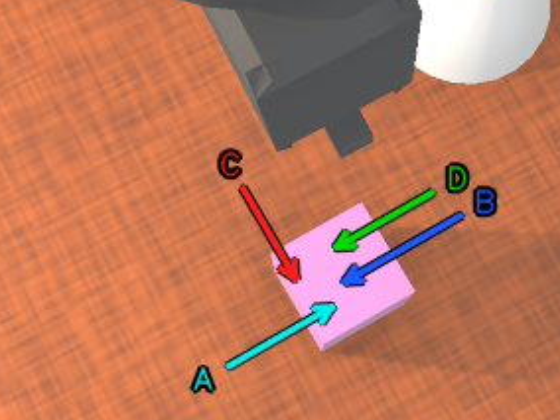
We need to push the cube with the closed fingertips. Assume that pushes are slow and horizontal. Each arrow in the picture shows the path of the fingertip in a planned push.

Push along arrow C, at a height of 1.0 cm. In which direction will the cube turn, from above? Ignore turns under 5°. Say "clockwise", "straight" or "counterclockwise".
counterclockwise
